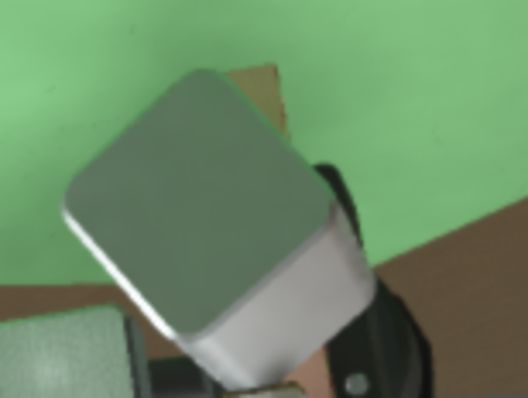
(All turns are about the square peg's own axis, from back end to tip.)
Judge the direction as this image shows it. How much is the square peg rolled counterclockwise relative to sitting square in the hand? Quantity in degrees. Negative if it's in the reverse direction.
31

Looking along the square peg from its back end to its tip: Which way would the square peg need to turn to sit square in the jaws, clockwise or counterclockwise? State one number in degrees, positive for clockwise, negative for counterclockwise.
-31

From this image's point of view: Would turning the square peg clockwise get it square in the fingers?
Yes
